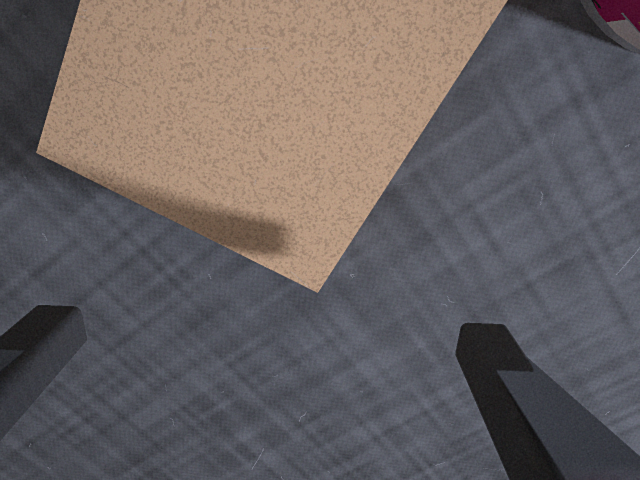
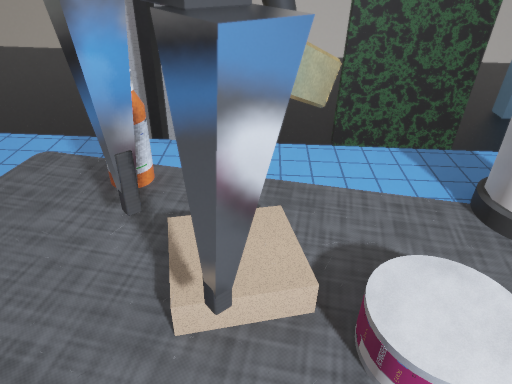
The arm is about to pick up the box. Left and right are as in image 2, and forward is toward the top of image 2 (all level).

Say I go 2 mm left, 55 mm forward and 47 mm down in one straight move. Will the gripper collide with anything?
Yes
